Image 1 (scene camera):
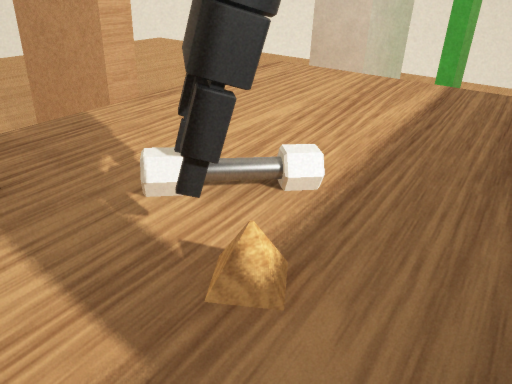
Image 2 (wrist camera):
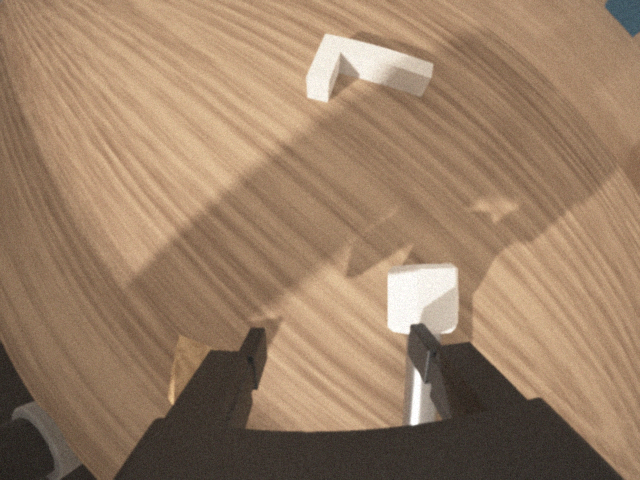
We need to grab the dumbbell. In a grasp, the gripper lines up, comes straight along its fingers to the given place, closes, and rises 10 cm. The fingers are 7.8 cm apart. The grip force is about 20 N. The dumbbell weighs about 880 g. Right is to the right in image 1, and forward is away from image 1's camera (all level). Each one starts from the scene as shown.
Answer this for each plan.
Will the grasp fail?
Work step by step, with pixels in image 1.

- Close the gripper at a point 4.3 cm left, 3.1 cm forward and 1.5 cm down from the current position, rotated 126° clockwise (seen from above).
Open fingertips: (113, 161) and (180, 178)
Their height above the table: 3.3 cm
Way in: clear.
The fingers overlap it by 0.8 cm from their tips.
They meet a corner or a slope.
That's too steep for friction to hold.
Answer: Yes.

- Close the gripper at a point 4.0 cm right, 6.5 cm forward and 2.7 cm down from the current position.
Open fingertips: (229, 155) and (239, 186)
Their height above the table: 2.1 cm
Way in: clear.
The fingers overlap it by 1.5 cm from their tips.
Width at the pads: 2.3 cm
Once gripped, the pads press on it head-on.
Weight: about 880 g
Center of mass: (233, 169)
The pads can hold that.
Answer: No.

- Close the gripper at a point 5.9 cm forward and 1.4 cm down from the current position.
Open fingertips: (192, 145) and (196, 175)
Their height above the table: 3.4 cm
Way in: clear.
The fingers overlap it by 0.1 cm from their tips.
They meet a corner or a slope.
That's too steep for friction to hold.
Answer: Yes.
